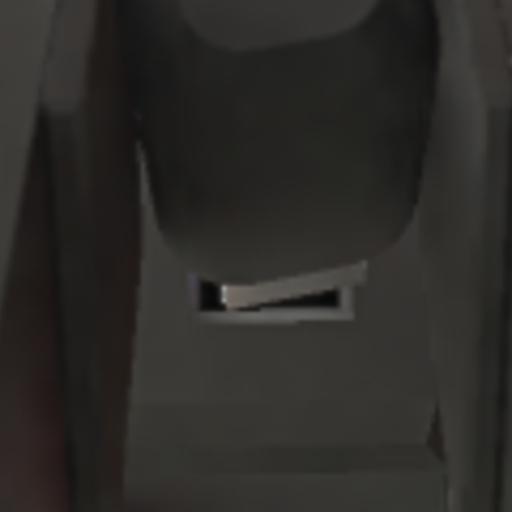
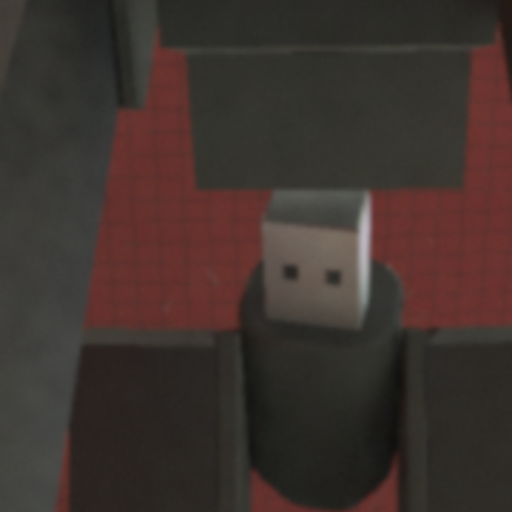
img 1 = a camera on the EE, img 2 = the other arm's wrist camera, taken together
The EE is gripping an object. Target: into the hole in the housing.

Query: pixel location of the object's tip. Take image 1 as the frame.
x=282, y=237

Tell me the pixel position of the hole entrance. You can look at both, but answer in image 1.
x=269, y=248

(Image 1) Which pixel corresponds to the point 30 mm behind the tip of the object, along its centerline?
x=277, y=42

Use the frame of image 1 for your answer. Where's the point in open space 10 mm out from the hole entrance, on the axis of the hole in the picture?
x=267, y=197

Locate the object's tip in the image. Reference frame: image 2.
x=319, y=194

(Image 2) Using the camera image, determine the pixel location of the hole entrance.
x=328, y=109

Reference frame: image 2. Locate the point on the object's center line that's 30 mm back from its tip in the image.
x=323, y=425

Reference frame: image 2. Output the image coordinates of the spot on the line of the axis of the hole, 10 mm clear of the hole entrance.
x=329, y=202

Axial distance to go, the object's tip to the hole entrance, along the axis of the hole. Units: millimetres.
8 mm

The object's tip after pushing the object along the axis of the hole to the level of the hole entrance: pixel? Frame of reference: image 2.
x=318, y=123

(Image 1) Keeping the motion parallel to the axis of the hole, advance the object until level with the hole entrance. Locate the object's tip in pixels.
x=283, y=274

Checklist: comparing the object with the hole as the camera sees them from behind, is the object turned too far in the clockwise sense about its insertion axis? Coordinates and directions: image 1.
No

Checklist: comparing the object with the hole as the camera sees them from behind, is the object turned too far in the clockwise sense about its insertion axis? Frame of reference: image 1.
No

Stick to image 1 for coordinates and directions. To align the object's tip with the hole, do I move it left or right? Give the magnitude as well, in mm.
Left, 1 mm

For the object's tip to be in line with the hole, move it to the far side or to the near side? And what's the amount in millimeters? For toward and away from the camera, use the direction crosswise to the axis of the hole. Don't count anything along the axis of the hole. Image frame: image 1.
Far side, 2 mm

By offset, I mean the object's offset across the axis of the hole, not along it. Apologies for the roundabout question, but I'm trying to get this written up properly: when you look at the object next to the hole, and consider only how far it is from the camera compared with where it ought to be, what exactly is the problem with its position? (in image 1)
It's too close to the camera
